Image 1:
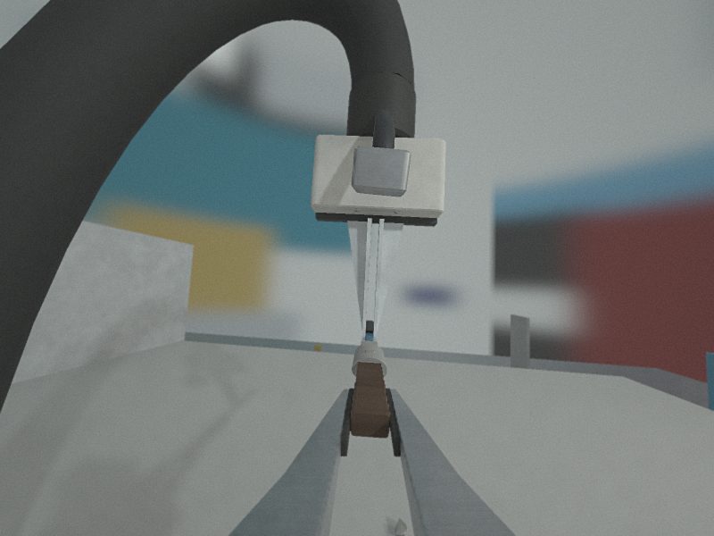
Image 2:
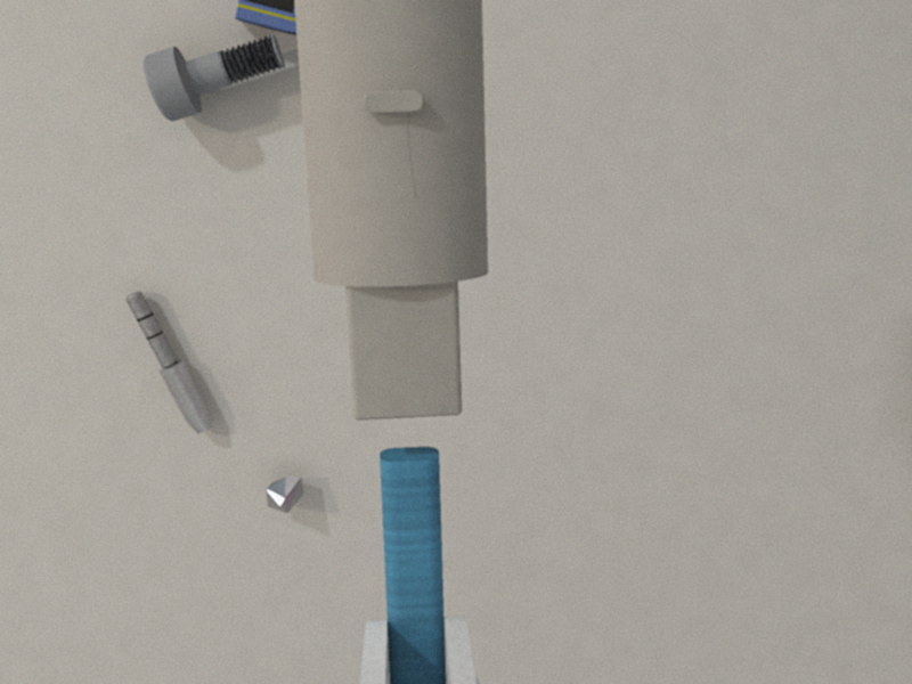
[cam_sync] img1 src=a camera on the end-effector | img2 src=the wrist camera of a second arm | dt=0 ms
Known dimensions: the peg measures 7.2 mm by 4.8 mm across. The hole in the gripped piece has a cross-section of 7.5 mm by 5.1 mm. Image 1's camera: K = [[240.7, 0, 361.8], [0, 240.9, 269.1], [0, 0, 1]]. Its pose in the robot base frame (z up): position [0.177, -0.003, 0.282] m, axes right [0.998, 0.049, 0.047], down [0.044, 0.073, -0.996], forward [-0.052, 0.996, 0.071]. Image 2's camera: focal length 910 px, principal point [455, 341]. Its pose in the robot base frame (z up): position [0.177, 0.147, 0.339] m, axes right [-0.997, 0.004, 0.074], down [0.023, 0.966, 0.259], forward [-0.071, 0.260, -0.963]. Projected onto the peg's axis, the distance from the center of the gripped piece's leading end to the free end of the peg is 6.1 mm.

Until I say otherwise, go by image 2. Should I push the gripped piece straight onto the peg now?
Yes. It's lined up and straight, so slide it straight on.

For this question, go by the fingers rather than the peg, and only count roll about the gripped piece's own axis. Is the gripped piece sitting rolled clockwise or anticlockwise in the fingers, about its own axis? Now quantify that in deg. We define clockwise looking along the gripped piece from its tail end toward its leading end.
Clockwise, 4 deg
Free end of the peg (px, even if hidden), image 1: [369, 345]
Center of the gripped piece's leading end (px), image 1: [369, 347]
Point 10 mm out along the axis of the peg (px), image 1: [369, 348]
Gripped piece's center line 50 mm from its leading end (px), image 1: [369, 372]
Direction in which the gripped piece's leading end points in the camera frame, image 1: [0.02, 0.05, 1.00]
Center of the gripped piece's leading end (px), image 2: [407, 405]
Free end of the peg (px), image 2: [409, 453]
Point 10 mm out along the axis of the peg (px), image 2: [406, 373]
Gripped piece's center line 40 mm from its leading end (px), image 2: [391, 51]
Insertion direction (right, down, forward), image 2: [0.02, 0.97, 0.24]
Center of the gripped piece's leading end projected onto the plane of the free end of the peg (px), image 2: [409, 453]
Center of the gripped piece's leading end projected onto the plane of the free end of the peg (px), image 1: [369, 345]

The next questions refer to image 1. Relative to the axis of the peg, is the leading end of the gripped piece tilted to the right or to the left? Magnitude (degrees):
0 deg
